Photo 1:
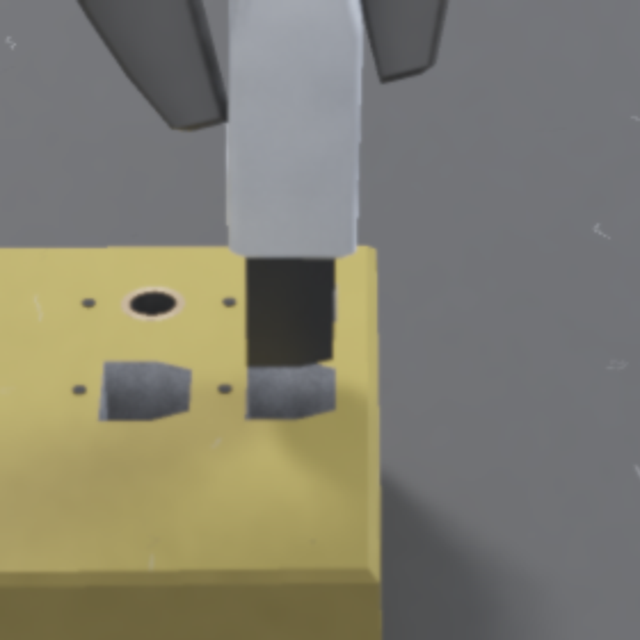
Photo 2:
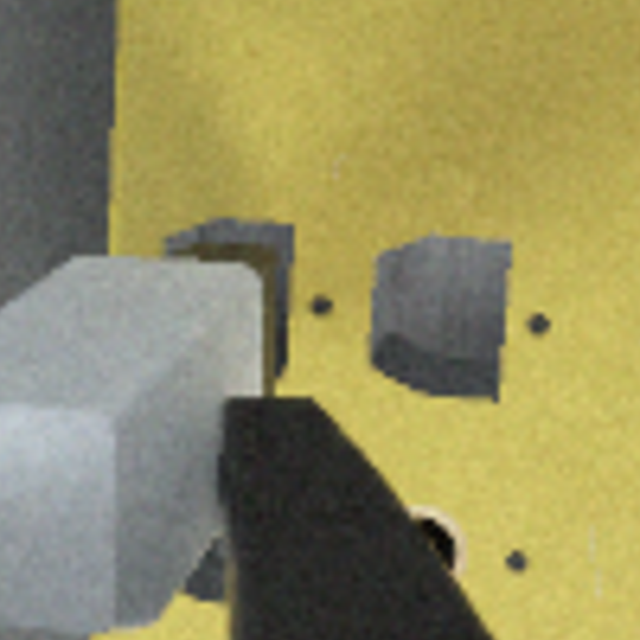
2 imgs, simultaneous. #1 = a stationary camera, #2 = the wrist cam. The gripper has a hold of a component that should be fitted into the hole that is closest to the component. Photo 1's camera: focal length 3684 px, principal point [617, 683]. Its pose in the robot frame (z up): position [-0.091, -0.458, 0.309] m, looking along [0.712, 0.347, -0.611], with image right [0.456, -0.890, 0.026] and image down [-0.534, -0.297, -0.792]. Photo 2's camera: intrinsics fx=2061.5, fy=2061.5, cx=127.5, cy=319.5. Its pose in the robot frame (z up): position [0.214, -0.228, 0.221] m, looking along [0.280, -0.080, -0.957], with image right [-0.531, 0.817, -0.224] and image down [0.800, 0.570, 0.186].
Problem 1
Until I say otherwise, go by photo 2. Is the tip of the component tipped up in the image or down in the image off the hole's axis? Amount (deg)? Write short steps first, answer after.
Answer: Tip at [212, 320]
50 mm back along its center line: [36, 498]
If it were straight, that would be at [70, 464]
The difference has a component of 37.0 px down in the image
At about 14.85 px/mm, that's 37.0 / 14.85 = 2.5 mm
Its rear end leans asin(2.5 / 50) = 3° that way, so its tip points up in the image
Answer: up, 3°

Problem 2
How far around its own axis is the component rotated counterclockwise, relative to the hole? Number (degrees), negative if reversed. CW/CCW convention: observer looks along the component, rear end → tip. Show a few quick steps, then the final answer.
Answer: Across its tip, its midline runs from [149, 316] to [276, 324]
Matched to the hole, that would run from [149, 314] to [276, 326]
So it's rolled about 2° counterclockwise
Answer: +2

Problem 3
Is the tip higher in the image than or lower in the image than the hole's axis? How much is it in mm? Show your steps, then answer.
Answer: Tip at [212, 320], hole at [225, 297]
Gap along the axis ≈ 7.0 mm
Pushed straight in, it lands at [226, 306]
Its miss has a component of 8.3 px down in the image
Scale that way ≈ 10.78 px/mm
Offset = 8.3 / 10.78 = 0.8 mm
Answer: lower, 0.8 mm

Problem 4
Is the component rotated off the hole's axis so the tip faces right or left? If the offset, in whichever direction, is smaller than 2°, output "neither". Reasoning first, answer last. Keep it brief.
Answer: Tip at [212, 320]
50 mm back along its center line: [36, 498]
If it were straight, that would be at [70, 464]
The difference has a component of 34.3 px left
At about 14.88 px/mm, that's 34.3 / 14.88 = 2.3 mm
Its rear end leans asin(2.3 / 50) = 3° that way, so its tip points right
Answer: right
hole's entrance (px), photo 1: [291, 389]
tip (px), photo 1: [288, 342]
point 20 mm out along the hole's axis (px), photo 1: [286, 260]
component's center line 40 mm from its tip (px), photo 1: [294, 66]
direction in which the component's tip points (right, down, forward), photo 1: [-0.07, 0.82, 0.57]
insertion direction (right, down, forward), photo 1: [-0.03, 0.79, 0.61]
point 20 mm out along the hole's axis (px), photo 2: [181, 340]
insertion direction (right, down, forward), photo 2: [0.22, -0.19, 0.96]
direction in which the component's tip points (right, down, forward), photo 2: [0.27, -0.23, 0.93]
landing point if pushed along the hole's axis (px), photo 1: [290, 386]

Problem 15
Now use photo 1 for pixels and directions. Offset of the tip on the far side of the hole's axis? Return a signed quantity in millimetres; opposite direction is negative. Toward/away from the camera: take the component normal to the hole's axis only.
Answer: +0.8
